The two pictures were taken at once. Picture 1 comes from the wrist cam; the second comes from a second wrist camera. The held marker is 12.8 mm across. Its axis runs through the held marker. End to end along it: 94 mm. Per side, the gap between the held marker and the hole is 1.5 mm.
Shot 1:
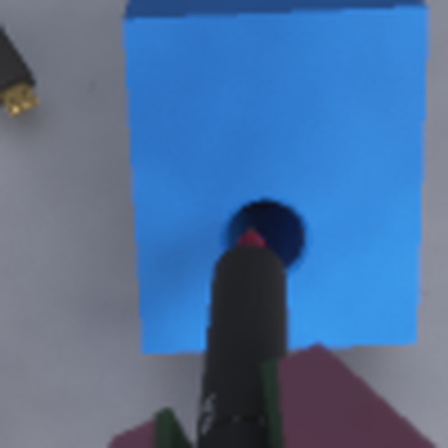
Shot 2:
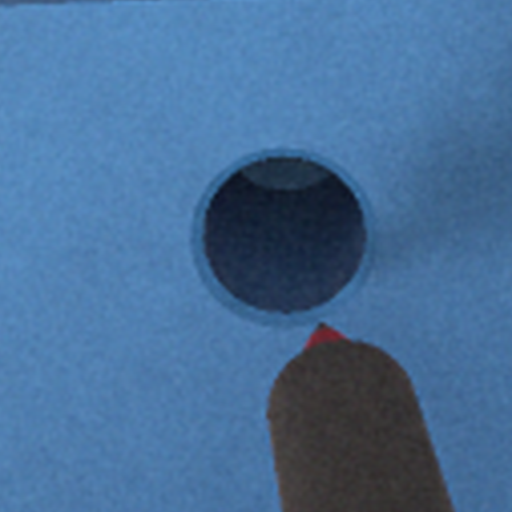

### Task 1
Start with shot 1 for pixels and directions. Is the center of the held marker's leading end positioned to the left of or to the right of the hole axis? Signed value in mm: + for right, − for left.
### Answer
-2.4
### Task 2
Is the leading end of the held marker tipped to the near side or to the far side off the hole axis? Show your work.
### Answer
Leading end at (250, 229)
50 mm back along its center line: (247, 344)
If it were straight, that would be at (267, 331)
The difference has a component of 8.9 px to the far side
At about 6.03 px/mm, that's 8.9 / 6.03 = 1.5 mm
Its back end leans asin(1.5 / 50) = 2° that way, so its leading end points to the near side
=> Near side
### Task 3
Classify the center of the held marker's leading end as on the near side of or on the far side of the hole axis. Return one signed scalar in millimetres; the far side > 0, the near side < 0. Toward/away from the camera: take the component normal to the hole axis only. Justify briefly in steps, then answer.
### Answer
Shot 1: leading end at (250, 229), hole at (265, 240)
Shot 2: leading end at (322, 329), hole at (284, 239)
Let g be the gap along the axis, d the offset away from shot 1's camera, and s the offset to the right in shot 1
s ≈ -2.4 mm
In shot 1 it looks -2.5 mm out along the axis: 0.32 g + 0.95 d + 0.01 s = -2.5
In shot 2 it looks 8.3 mm out along the axis: 0.3 g - 0.93 d + 0.2 s = 8.3
Solving: g = 10.4 mm, d = -6.1 mm
=> -6.1
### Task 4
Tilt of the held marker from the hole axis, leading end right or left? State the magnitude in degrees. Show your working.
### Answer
Leading end at (250, 229)
50 mm back along its center line: (247, 344)
If it were straight, that would be at (267, 331)
The difference has a component of 22.2 px left
At about 6.57 px/mm, that's 22.2 / 6.57 = 3.4 mm
Its back end leans asin(3.4 / 50) = 4° that way, so its leading end points right
=> Right, 4°
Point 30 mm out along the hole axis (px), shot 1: (275, 294)
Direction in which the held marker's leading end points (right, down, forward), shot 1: [0.06, -0.44, 0.90]
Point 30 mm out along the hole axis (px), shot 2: (283, 345)
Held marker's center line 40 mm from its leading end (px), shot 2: (358, 477)
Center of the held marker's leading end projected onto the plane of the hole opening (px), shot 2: (321, 294)
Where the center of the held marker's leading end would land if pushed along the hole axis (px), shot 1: (247, 213)
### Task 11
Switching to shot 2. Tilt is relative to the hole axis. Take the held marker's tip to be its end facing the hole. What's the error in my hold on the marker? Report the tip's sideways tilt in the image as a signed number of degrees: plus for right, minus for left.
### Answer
-3°
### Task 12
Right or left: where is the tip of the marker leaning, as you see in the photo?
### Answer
left
